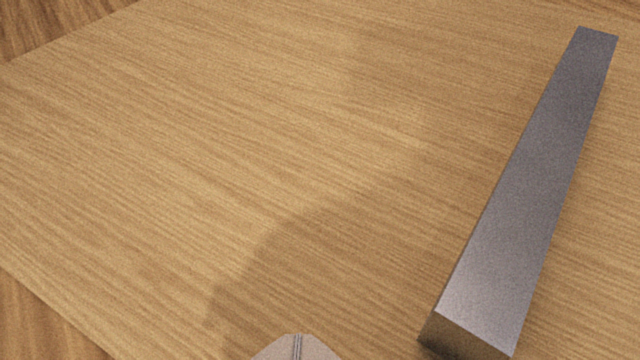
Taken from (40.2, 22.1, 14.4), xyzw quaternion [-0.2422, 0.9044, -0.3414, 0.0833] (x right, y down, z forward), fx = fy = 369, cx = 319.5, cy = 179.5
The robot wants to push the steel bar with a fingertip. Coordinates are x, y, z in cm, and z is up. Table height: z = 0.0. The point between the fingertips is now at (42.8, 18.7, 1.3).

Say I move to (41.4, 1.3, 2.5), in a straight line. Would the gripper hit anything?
No
